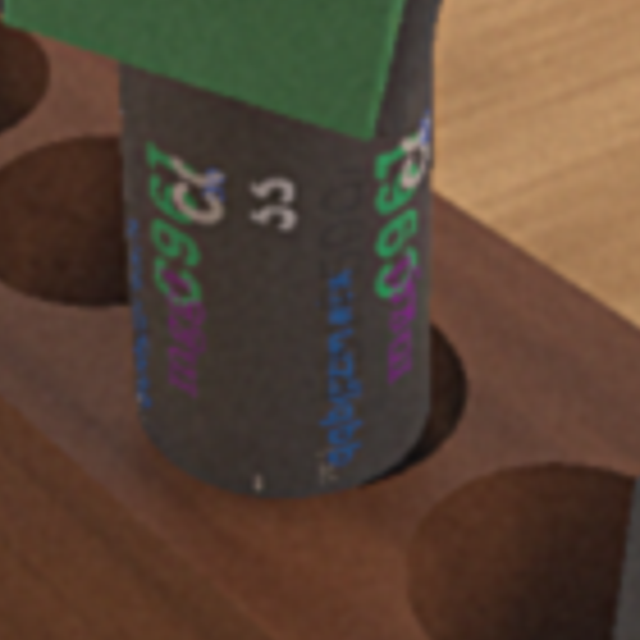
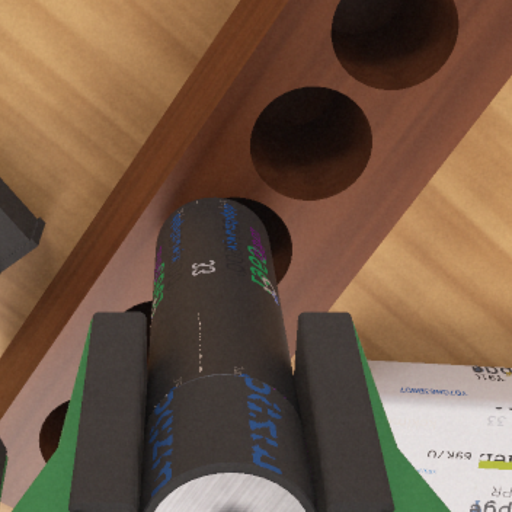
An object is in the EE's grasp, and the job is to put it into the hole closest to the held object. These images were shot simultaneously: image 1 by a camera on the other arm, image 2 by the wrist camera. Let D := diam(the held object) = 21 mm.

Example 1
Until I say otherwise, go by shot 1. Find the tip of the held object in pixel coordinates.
(281, 397)
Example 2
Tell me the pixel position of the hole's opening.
(315, 381)
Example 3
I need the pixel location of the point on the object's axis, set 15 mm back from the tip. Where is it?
(278, 232)
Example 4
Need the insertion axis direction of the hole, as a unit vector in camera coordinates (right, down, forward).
[0.06, 0.87, 0.49]
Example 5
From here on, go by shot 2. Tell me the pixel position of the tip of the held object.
(212, 248)
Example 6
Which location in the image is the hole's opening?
(233, 251)
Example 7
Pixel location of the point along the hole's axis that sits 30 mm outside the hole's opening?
(242, 342)
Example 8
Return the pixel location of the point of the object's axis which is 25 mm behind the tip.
(217, 322)
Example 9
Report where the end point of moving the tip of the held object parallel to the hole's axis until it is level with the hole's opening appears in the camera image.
(212, 244)
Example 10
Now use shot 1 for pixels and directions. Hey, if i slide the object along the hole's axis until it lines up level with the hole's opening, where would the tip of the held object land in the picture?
(281, 413)
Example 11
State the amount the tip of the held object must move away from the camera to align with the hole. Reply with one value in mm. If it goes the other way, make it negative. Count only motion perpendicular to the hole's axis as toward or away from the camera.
3
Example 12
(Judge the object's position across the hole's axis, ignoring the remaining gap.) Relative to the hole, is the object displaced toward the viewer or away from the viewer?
Toward the viewer
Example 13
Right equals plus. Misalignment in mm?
-2 mm
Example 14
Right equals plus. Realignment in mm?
2 mm
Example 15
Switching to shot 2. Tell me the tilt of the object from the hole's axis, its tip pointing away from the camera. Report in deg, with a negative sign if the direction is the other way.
0
